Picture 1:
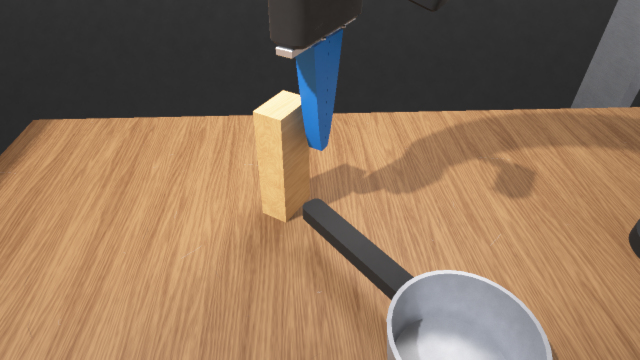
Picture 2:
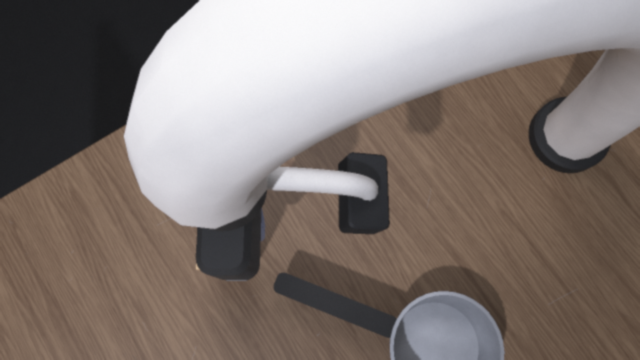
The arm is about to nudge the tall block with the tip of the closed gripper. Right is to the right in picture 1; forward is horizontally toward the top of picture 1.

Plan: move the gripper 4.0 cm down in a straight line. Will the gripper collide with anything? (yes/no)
no
